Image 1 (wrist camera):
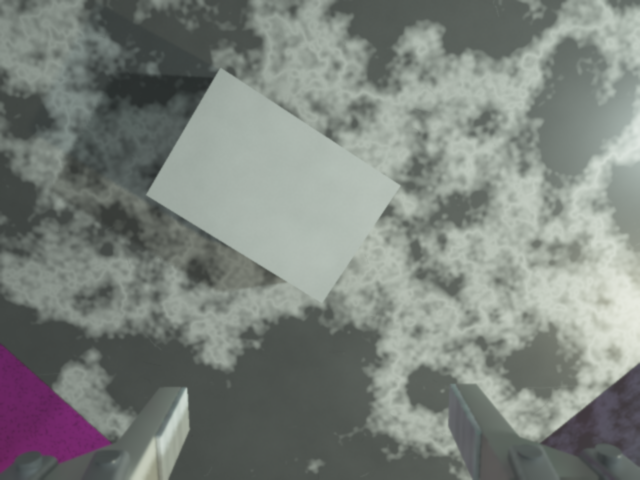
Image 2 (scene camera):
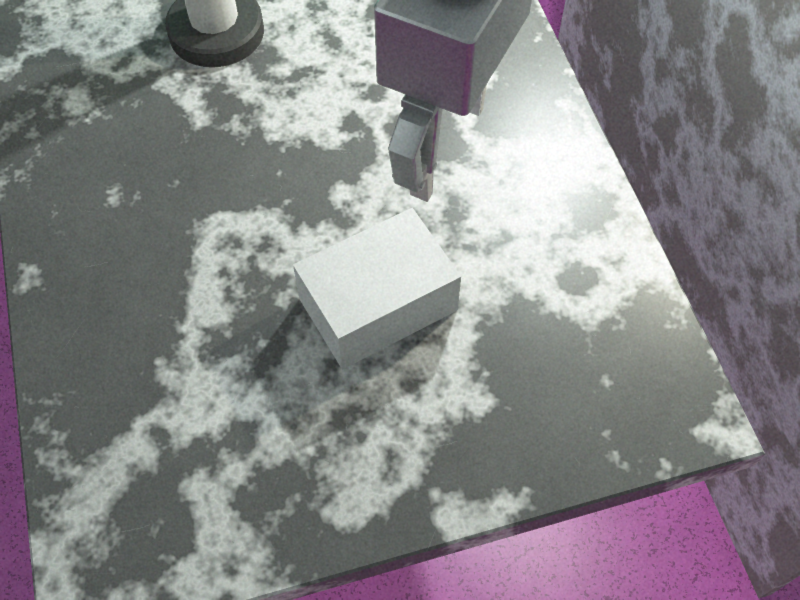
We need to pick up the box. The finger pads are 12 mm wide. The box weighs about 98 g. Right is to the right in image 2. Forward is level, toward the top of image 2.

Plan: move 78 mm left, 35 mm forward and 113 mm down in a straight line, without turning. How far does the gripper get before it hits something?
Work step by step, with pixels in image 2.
Path of the gripper's tip: (447, 150) to (335, 209)
Height above the table: 194 mm to 80 mm
Nothing is in the way.
Answer: All the way
